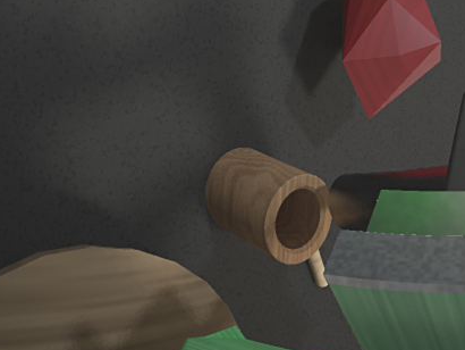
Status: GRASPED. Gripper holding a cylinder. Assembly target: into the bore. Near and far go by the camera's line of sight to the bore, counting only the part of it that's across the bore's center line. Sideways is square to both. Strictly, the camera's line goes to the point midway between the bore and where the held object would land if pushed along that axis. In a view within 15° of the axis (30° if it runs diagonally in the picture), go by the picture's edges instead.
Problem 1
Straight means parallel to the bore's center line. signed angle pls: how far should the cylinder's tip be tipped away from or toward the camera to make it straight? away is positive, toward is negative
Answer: -17°
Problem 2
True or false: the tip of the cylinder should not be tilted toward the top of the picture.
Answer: False
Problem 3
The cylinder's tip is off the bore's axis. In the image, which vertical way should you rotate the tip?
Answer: Up
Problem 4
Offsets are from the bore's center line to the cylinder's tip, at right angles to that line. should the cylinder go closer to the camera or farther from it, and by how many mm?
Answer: closer to the camera, 3.9 mm
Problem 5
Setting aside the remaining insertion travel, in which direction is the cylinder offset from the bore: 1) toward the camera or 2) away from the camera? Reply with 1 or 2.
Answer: 2
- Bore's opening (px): (301, 220)
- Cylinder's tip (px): (352, 203)
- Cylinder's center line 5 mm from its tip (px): (364, 203)
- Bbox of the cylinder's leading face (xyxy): [328, 173, 374, 233]
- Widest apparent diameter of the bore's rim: 63 px
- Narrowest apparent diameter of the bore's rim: 43 px
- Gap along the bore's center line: 11.5 mm
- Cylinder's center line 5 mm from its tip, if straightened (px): (366, 208)
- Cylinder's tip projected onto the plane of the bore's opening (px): (321, 191)
